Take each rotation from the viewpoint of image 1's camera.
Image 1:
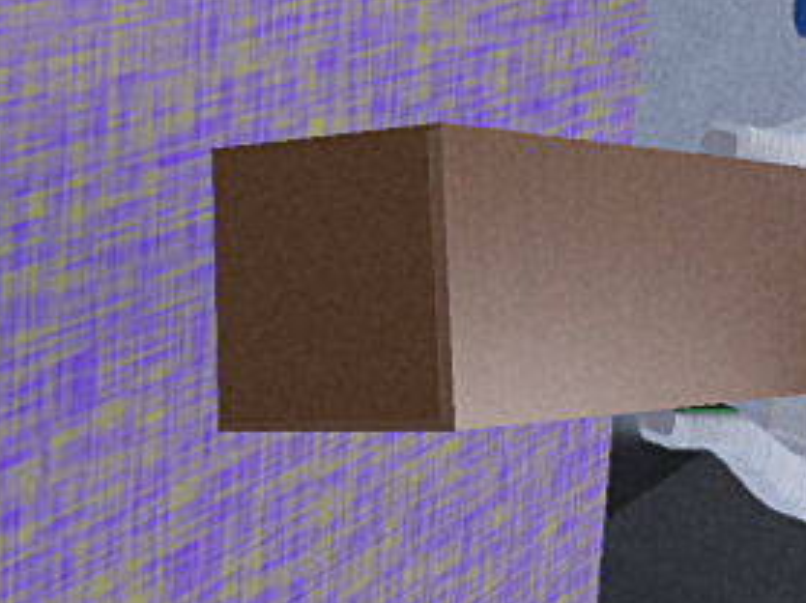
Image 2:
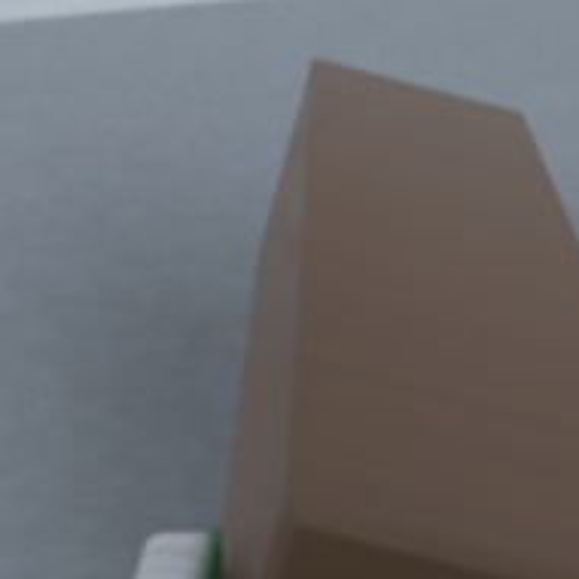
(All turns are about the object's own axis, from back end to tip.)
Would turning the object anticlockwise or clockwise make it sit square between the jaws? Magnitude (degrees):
Clockwise, 17°
